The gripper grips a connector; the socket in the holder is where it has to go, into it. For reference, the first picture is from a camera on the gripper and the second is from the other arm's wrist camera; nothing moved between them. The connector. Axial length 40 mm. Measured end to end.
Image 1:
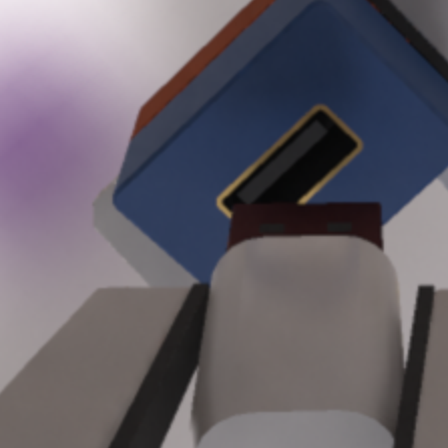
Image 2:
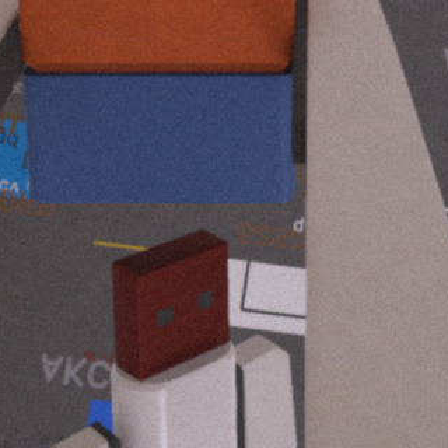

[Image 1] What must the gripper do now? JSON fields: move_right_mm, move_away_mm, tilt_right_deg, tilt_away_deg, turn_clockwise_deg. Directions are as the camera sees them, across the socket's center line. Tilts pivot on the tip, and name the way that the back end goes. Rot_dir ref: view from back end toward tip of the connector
{"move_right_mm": -1.8, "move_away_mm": -1.6, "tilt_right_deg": 0, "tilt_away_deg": 0, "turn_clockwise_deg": -43}
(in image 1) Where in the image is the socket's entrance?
[289, 173]
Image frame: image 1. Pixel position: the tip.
[308, 227]
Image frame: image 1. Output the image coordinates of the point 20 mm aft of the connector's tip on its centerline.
[303, 331]
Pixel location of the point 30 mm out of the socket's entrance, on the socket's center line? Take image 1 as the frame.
[278, 322]
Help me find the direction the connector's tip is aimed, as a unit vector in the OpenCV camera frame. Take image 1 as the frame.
[-0.09, -0.43, 0.90]
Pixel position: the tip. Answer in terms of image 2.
[170, 250]
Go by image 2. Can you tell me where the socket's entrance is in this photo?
[170, 169]
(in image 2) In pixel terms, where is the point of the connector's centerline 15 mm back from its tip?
[174, 380]
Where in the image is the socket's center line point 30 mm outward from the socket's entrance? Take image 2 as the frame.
[178, 425]
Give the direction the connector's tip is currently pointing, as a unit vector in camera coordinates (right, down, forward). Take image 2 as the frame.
[0.00, -0.97, -0.26]
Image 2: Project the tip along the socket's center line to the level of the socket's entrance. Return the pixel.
[168, 178]
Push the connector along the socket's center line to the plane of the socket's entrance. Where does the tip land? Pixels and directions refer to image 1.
[309, 192]
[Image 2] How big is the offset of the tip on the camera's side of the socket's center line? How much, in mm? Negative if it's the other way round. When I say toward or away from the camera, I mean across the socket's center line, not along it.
+2.4
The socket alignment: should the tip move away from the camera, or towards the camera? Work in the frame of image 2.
Away
